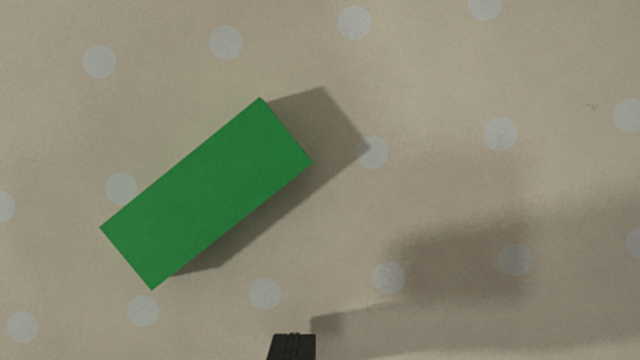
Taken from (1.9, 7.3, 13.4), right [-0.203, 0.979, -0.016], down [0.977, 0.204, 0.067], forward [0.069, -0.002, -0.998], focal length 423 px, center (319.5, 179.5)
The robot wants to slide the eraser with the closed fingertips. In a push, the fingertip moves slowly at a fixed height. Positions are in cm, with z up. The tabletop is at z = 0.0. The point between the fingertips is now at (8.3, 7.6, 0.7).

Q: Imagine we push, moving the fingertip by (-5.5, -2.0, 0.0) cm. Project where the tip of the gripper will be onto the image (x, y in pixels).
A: (267, 167)

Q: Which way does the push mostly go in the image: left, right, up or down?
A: up

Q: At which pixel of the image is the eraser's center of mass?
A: (210, 193)

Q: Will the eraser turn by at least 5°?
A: Yes.
